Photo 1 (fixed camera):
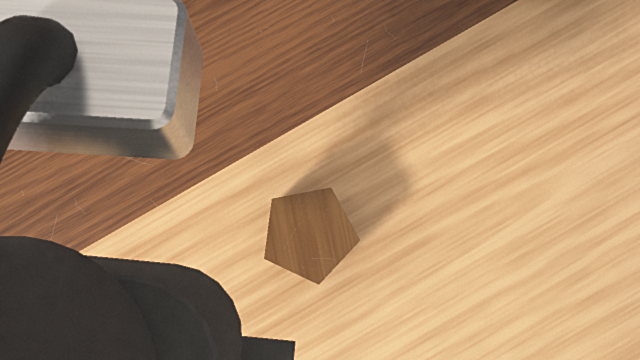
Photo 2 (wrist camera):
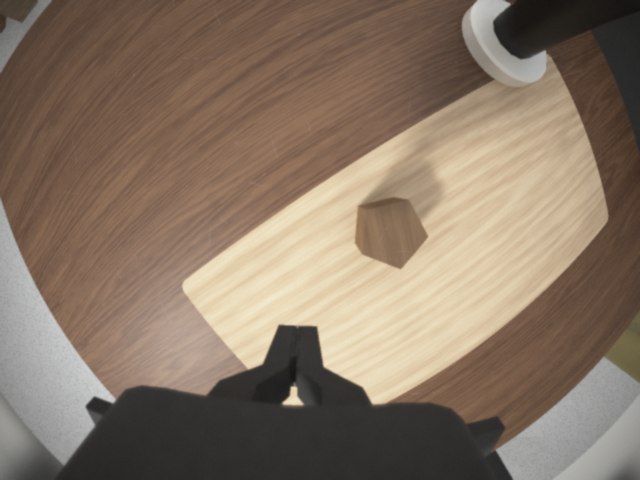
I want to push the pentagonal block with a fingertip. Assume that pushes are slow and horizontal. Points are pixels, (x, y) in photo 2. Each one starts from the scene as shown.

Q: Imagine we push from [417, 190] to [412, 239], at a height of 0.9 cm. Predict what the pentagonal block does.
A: It slides, and turns clockwise by about 30° (seen from above).

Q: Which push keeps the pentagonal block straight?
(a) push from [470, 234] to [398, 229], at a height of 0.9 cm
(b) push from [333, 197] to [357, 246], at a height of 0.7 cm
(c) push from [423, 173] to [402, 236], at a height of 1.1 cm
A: (a)

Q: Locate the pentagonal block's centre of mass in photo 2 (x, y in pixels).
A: [387, 230]

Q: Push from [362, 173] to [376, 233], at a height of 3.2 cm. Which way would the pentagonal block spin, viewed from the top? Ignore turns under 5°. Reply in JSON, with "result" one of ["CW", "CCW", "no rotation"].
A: {"result": "CCW"}

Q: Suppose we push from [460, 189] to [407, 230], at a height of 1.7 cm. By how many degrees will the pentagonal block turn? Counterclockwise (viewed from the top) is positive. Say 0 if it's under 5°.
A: -23

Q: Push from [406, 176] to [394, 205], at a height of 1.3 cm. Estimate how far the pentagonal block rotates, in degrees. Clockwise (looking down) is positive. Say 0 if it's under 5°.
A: 0
